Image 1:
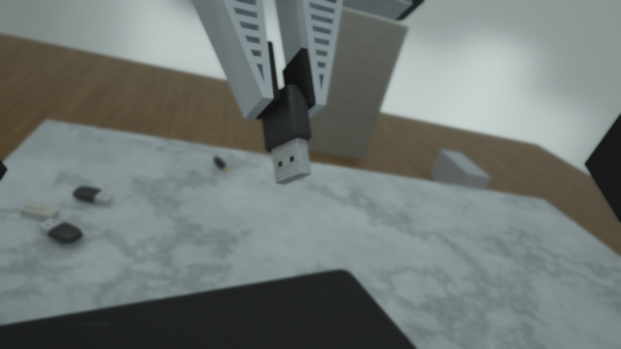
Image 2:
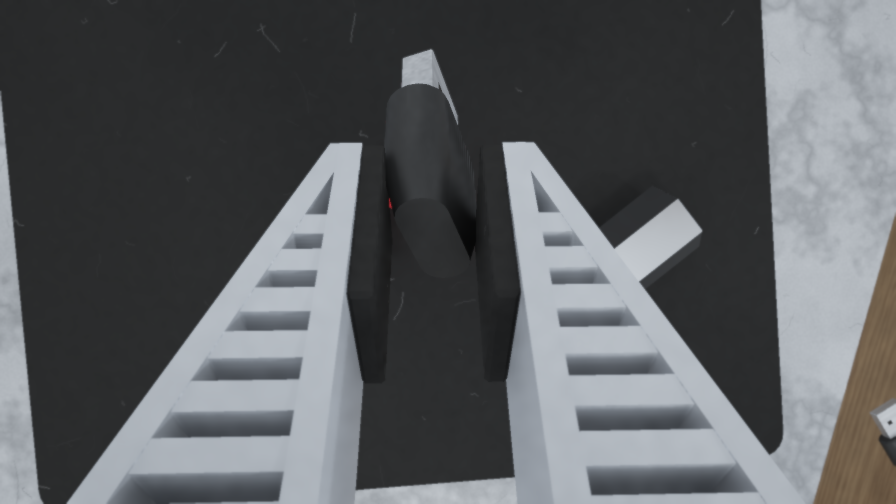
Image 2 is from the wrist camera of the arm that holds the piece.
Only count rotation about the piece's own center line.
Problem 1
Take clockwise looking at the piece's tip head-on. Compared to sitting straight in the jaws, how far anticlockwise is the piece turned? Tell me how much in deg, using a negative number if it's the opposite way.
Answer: -18
